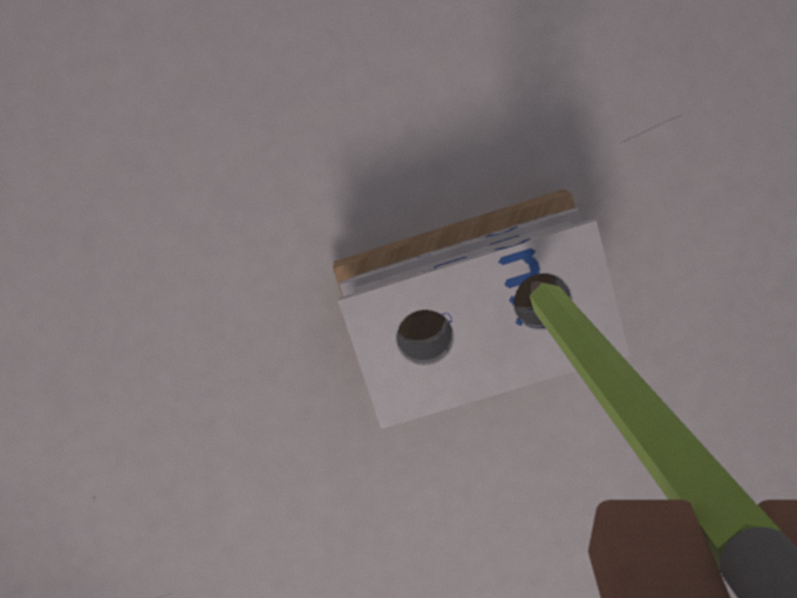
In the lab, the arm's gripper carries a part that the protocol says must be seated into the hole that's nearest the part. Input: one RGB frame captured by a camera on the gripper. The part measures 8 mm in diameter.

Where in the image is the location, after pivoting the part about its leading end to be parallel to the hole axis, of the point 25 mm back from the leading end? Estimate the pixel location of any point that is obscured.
[554, 308]
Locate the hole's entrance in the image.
[542, 301]
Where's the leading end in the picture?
[533, 282]
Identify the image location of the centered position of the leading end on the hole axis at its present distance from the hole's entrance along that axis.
[544, 303]
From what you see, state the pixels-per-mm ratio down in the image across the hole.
3.9
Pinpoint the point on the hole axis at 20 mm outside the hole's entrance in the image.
[559, 323]
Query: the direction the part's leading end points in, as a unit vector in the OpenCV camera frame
[0.00, -0.28, 0.96]
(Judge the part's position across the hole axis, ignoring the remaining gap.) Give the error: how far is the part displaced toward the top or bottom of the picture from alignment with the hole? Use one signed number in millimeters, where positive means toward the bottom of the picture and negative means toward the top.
-5.3 mm
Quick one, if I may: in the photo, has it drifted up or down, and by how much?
Up, 5.3 mm
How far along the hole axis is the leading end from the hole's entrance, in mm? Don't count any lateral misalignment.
1.9 mm
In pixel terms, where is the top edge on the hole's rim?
[544, 273]
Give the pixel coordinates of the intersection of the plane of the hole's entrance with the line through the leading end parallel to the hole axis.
[531, 280]
